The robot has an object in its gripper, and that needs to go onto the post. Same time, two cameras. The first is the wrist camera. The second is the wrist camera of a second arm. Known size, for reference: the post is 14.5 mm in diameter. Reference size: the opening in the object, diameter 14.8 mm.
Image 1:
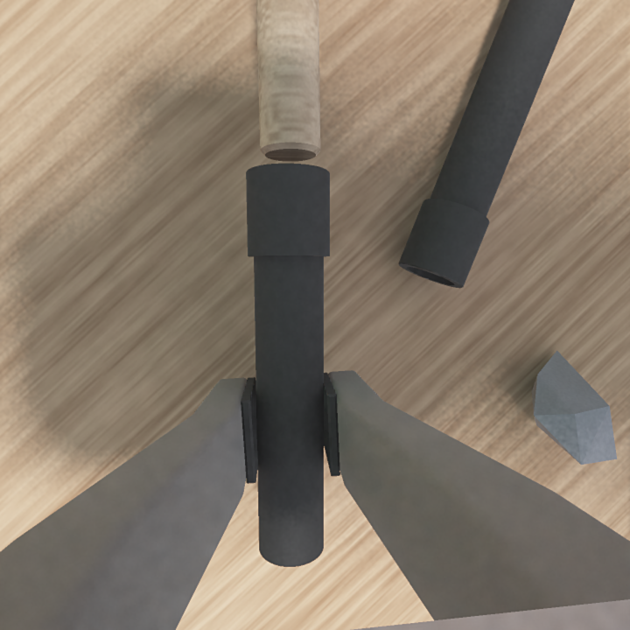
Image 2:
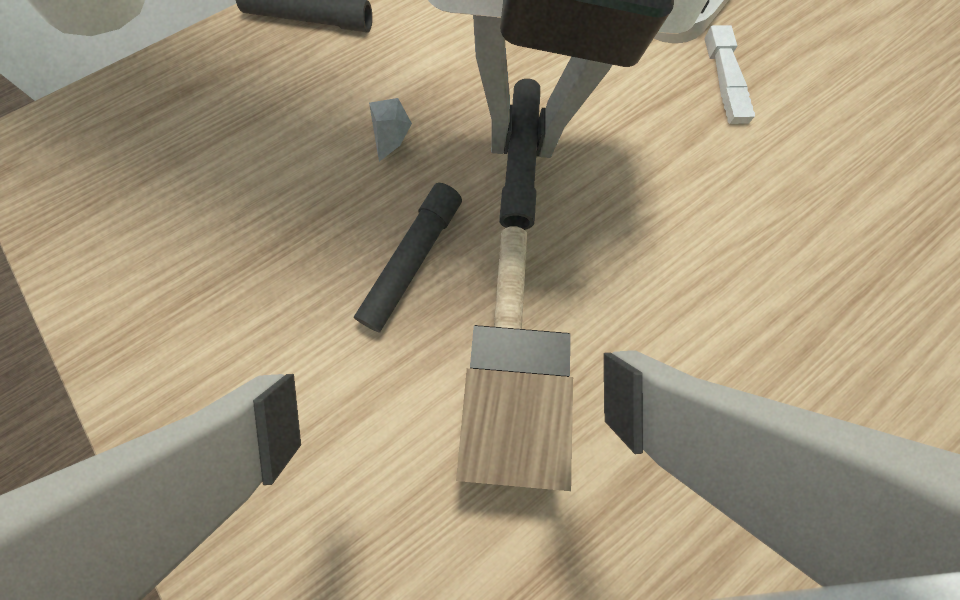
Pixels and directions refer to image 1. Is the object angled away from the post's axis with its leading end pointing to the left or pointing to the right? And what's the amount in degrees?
0.6 degrees right

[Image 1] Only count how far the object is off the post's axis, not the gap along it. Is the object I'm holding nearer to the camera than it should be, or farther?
It's nearer than it should be.

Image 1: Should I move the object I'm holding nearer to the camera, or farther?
I should move it farther.

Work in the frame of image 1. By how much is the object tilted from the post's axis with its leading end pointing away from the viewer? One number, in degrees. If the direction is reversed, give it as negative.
-0.2
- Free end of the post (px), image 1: [290, 155]
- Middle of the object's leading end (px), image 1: [288, 172]
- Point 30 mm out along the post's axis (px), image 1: [293, 280]
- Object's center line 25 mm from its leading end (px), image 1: [289, 278]
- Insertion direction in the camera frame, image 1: [-0.01, -0.99, -0.11]
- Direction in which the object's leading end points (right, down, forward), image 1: [0.00, -0.99, -0.11]
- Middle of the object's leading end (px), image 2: [516, 222]
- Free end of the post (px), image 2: [514, 231]
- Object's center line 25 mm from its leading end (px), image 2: [519, 183]
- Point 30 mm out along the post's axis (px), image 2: [517, 185]
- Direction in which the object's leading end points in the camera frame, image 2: [-0.10, 0.94, -0.32]
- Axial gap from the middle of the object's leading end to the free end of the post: 0.46 cm
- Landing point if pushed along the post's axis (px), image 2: [516, 229]
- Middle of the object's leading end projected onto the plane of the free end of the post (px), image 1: [287, 152]

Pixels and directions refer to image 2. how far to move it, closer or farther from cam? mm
farther, 2.5 mm

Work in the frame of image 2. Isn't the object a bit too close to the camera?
Yes

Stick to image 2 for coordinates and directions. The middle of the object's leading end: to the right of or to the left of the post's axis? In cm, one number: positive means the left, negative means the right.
-0.10

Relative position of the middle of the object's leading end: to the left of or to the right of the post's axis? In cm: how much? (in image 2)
0.10 cm right
